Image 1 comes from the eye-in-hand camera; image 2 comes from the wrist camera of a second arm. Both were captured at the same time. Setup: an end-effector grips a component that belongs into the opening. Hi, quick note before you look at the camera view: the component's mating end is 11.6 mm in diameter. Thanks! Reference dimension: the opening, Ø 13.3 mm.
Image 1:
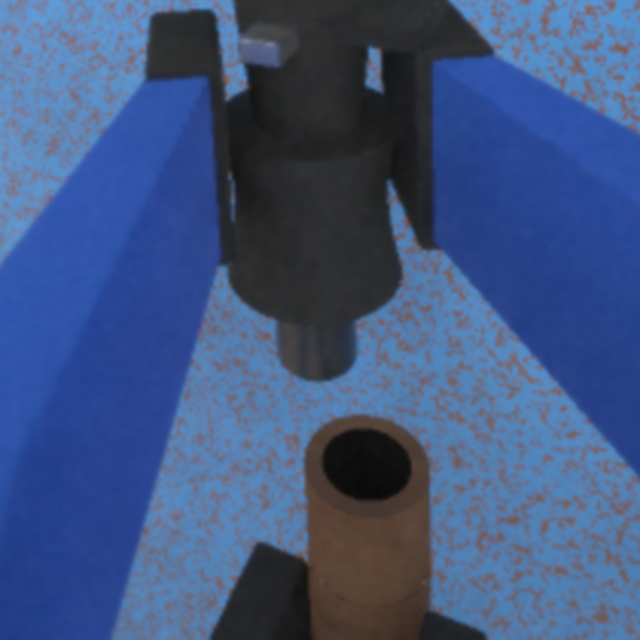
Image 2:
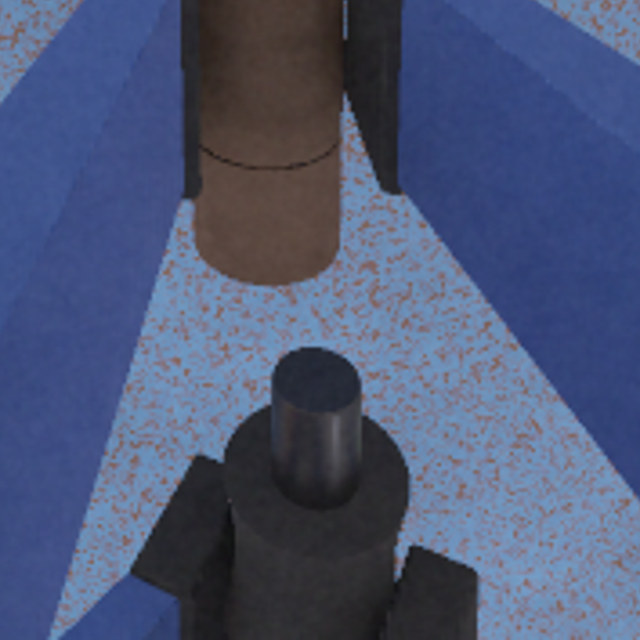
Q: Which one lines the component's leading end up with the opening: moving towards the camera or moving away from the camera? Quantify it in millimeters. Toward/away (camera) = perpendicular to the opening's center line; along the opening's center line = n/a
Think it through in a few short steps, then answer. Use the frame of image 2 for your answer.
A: Image 2: tip at (316, 378), opening at (266, 236)
Image 1: tip at (317, 353), opening at (366, 463)
Let g be the gap along the axis, d the offset away from image 2's camera, and s the offset to the right in image 2
s ≈ 6.4 mm
In image 2 it looks 16.6 mm out along the axis: 0.81 g - 0.59 d + 0.02 s = 16.6
In image 1 it looks 13.2 mm out along the axis: 0.7 g + 0.7 d + 0.13 s = 13.2
Solving: g = 19.2 mm, d = -1.5 mm
Final answer: Away, 1.5 mm

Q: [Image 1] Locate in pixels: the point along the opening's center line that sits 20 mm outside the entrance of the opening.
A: (363, 348)

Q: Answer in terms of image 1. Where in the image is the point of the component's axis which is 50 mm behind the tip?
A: (304, 29)

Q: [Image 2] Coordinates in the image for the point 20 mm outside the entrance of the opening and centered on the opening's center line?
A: (266, 370)

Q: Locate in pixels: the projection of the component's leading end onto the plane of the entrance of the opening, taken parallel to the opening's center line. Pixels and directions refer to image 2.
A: (317, 248)

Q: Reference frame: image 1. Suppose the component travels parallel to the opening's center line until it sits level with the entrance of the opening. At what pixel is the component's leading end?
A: (321, 462)
